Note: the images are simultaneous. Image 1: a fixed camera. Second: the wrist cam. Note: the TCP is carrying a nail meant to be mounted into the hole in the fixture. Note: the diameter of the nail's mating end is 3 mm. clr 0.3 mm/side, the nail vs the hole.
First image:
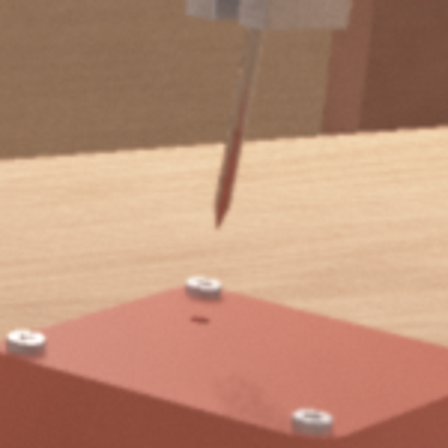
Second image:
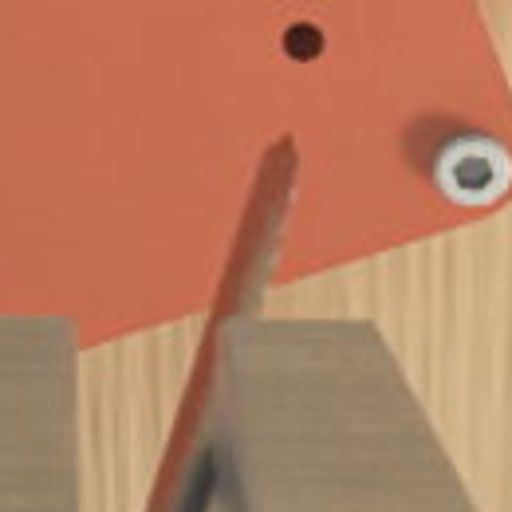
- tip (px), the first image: (217, 229)
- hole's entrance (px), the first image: (200, 320)
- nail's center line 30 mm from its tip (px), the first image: (250, 63)
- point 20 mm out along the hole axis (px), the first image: (212, 205)
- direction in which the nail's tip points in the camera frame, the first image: [-0.13, 0.85, 0.51]
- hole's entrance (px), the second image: (303, 42)
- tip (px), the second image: (288, 136)
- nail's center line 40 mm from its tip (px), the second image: (182, 491)
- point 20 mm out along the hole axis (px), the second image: (318, 161)
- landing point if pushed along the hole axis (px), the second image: (279, 41)
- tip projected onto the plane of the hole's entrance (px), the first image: (206, 323)

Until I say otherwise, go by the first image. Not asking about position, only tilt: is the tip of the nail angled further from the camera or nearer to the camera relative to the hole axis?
further

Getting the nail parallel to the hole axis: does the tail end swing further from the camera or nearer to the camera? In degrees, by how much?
further, 9°

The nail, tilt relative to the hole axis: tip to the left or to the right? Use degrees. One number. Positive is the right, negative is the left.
-5

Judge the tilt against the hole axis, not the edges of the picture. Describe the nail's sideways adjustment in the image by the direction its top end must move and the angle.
Left, 5°

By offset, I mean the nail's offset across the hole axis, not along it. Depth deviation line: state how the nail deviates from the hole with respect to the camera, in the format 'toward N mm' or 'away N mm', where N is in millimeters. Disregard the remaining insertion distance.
toward 2 mm

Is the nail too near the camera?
Yes

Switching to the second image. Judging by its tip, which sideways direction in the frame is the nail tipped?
Right

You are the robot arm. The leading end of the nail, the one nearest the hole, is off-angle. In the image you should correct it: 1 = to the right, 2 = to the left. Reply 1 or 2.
2

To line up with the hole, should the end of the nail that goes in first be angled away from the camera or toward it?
toward

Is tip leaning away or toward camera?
away

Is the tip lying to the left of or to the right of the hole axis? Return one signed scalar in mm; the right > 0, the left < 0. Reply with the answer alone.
-2

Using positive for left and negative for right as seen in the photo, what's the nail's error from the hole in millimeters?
+2 mm
